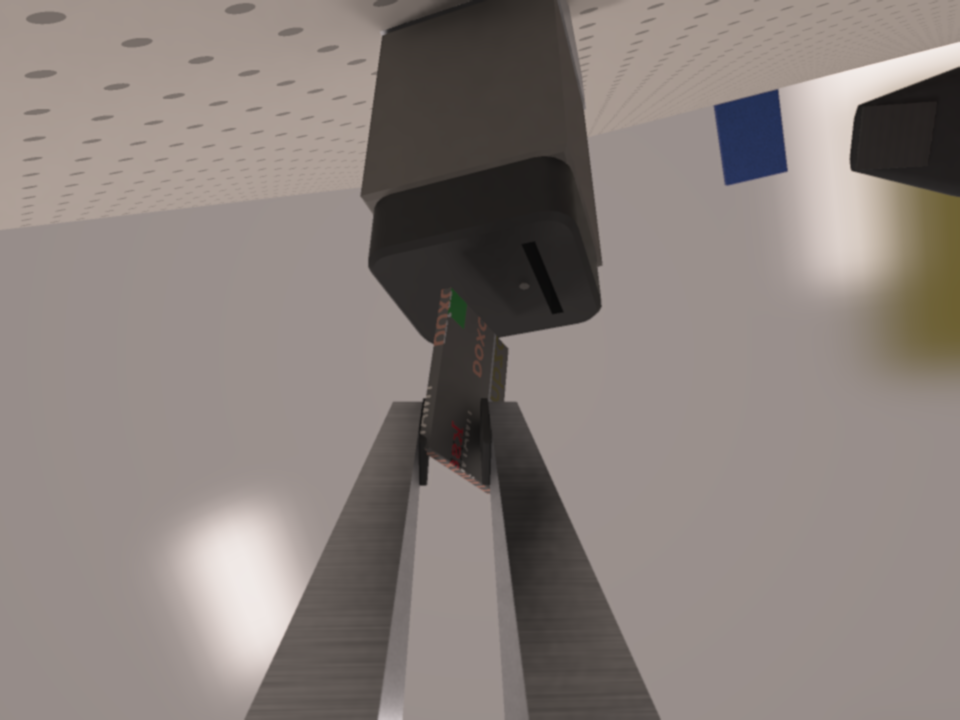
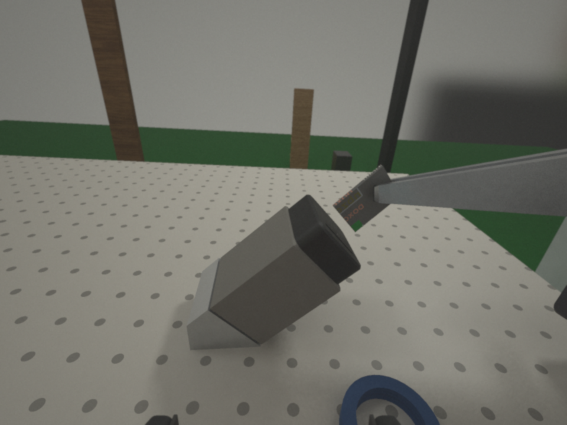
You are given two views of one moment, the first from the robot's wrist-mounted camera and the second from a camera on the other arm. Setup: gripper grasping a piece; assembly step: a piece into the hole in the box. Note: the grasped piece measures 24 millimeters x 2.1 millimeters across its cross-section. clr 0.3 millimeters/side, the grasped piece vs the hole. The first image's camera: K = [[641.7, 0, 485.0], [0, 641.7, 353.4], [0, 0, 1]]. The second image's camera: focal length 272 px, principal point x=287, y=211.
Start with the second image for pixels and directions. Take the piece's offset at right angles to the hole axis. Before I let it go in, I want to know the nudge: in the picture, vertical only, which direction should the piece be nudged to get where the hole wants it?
Down
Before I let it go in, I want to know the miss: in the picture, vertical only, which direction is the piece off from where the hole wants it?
Up
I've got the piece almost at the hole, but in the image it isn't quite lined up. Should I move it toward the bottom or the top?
bottom
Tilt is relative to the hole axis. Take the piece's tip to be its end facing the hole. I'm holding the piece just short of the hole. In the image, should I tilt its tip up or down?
Up
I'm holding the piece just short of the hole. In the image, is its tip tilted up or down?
Down
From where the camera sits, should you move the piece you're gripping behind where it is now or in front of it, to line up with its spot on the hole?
In front
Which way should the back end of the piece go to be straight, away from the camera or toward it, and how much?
Toward the camera, 5 degrees.
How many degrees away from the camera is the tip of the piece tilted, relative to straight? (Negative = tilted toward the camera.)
-5°
